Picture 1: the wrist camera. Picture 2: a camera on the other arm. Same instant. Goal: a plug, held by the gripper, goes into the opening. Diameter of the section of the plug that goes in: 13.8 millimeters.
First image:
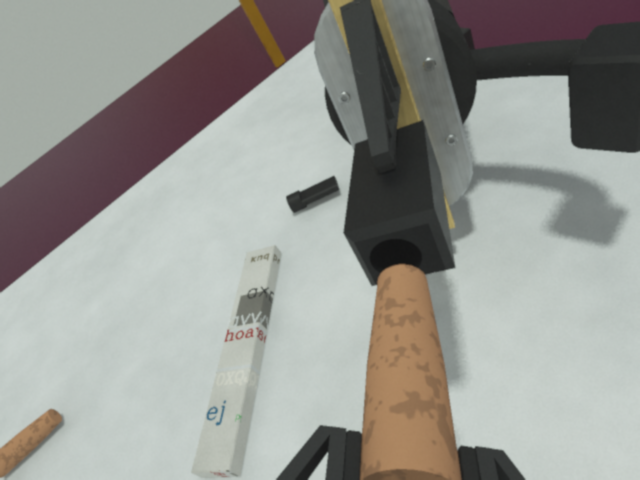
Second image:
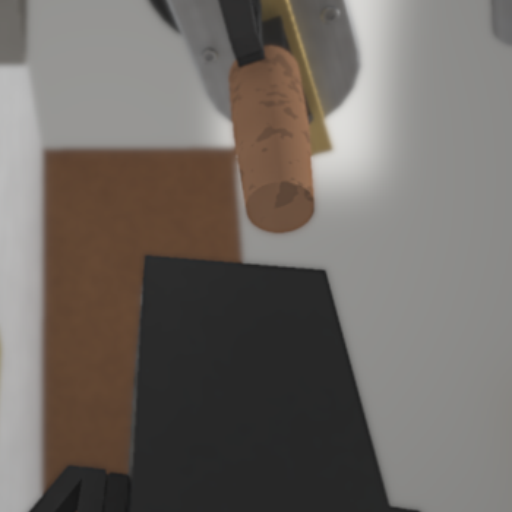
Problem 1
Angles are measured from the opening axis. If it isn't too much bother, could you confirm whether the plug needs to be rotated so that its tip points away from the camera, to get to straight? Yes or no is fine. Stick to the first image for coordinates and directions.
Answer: No
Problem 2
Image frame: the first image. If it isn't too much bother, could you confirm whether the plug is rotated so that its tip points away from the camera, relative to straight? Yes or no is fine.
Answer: Yes
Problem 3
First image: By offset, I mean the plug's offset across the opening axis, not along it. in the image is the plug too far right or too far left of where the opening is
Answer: too far right
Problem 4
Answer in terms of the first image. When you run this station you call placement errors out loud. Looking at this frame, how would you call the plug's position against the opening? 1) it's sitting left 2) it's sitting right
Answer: 2
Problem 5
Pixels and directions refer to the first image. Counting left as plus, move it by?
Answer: 1 mm
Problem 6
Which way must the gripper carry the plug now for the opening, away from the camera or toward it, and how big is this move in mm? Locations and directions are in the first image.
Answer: Away from the camera, 11 mm.
